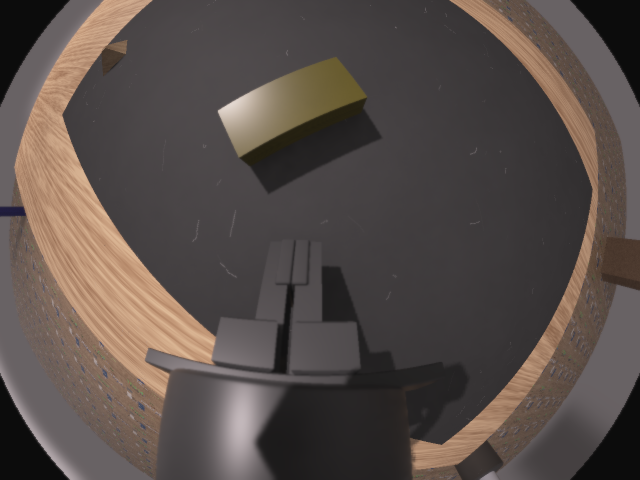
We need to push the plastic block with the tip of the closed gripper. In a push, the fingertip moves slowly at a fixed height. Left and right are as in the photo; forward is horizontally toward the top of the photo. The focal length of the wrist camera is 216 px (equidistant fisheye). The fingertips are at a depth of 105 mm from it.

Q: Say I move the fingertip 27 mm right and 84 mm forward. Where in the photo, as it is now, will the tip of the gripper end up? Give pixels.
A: (349, 98)

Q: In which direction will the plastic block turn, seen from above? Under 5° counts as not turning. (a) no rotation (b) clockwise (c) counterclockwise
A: c

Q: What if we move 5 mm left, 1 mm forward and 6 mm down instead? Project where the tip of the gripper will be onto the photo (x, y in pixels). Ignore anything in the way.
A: (287, 251)

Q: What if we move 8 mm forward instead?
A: (296, 237)

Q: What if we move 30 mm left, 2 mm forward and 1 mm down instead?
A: (240, 250)
